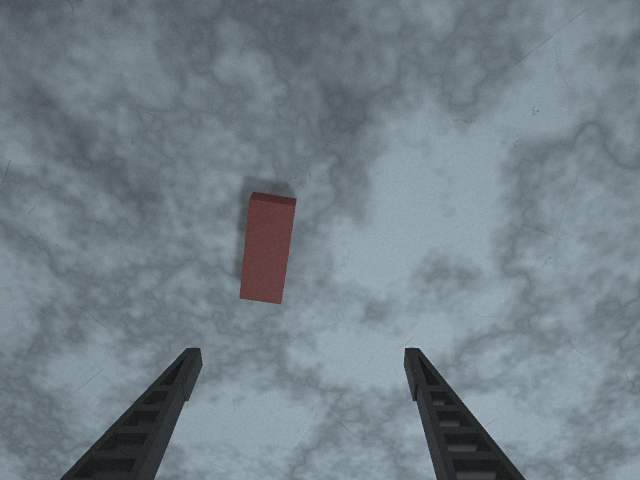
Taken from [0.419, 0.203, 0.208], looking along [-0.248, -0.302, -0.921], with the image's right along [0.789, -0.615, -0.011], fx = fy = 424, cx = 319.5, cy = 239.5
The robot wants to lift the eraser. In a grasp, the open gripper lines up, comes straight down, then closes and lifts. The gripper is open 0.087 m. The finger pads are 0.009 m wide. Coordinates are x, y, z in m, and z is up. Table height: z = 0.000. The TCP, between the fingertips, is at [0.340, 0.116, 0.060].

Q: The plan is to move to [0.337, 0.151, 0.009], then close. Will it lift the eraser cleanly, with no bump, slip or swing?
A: Yes.

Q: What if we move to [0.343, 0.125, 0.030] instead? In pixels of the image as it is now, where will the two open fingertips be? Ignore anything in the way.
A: [210, 301] and [388, 301]

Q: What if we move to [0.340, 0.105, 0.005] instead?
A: [242, 306] and [398, 306]

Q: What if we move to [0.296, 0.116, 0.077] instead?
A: [114, 435] and [322, 436]

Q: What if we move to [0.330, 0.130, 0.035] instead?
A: [180, 313] and [361, 313]

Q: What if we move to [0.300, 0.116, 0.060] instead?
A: [138, 400] and [329, 400]

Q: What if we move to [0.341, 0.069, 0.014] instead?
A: [283, 356] and [438, 356]

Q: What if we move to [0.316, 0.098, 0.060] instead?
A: [192, 407] and [383, 407]

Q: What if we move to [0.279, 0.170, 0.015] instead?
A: [68, 291] and [234, 291]
